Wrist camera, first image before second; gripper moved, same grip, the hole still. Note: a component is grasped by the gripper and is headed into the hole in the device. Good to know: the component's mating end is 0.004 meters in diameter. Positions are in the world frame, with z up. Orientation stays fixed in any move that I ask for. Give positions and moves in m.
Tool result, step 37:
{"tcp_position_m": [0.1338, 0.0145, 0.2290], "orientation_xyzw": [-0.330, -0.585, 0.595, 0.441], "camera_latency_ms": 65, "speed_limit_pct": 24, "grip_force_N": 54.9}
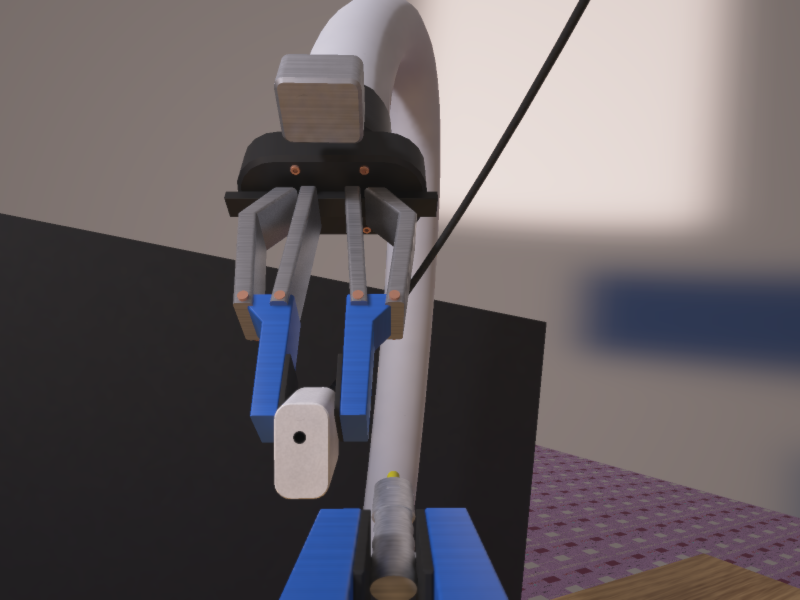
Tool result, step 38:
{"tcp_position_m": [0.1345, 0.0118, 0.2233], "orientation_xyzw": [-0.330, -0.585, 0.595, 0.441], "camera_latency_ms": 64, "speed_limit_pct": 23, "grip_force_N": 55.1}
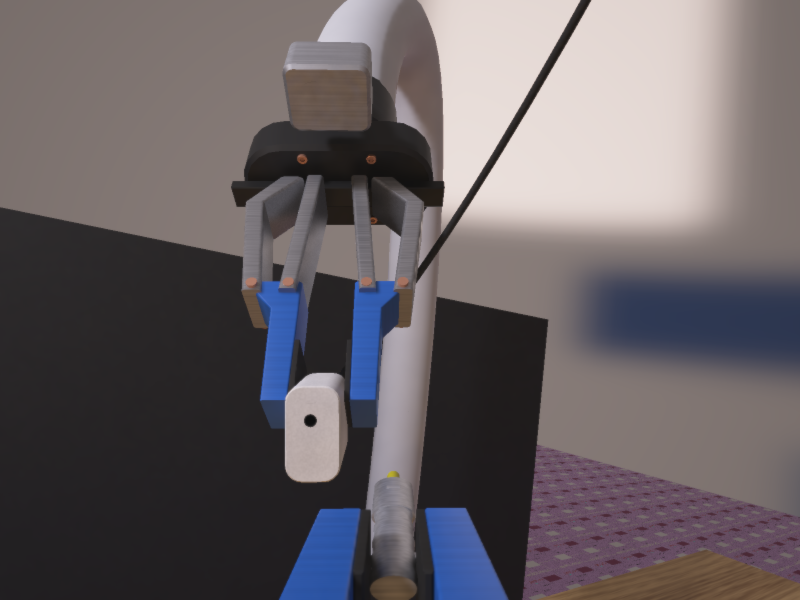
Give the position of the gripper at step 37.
[0.1338, 0.0145, 0.2290]
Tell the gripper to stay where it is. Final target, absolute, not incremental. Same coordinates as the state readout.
[0.1345, 0.0118, 0.2233]
